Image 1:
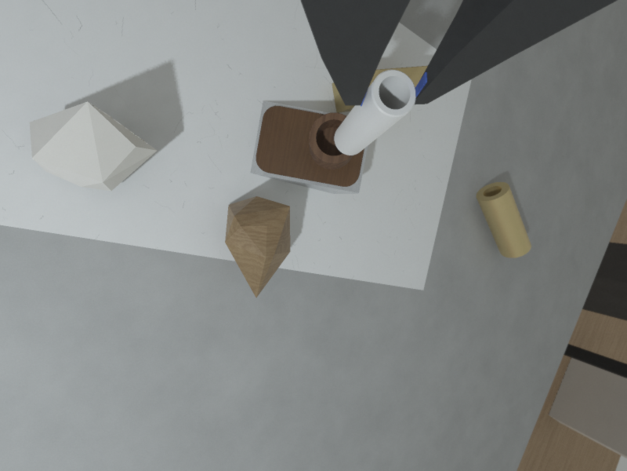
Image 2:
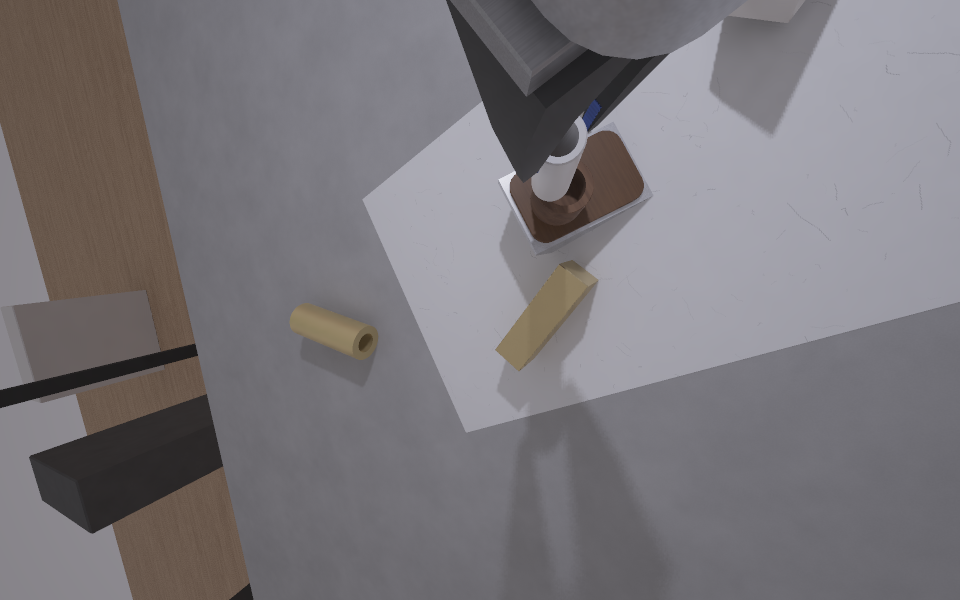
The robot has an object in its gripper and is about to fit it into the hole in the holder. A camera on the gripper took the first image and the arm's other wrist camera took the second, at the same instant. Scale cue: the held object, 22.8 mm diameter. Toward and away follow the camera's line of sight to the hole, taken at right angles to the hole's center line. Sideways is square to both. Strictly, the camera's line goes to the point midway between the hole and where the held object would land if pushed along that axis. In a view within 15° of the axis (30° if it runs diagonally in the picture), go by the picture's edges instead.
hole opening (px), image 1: (334, 137)
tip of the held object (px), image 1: (349, 139)
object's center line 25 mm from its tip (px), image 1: (361, 127)
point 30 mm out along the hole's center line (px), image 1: (336, 125)
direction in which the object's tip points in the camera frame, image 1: [-0.17, 0.00, 0.99]
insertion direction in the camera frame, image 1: [0.00, -0.03, 1.00]
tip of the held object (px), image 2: (550, 182)
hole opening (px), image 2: (564, 184)
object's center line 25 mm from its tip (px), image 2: (552, 171)
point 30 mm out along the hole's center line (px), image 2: (575, 165)
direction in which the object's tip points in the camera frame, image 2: [0.15, -0.08, 0.99]
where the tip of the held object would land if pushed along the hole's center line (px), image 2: (547, 189)
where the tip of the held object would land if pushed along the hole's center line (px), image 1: (348, 143)
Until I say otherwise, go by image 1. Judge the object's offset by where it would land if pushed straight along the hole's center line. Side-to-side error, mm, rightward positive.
11.4 mm
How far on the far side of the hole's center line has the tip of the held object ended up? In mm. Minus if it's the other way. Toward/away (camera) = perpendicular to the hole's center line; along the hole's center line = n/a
-1.0
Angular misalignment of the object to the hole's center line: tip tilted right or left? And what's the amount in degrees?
9° left
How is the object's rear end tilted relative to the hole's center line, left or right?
right
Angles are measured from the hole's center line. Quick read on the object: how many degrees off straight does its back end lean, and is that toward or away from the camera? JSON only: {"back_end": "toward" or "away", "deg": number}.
{"back_end": "away", "deg": 5}
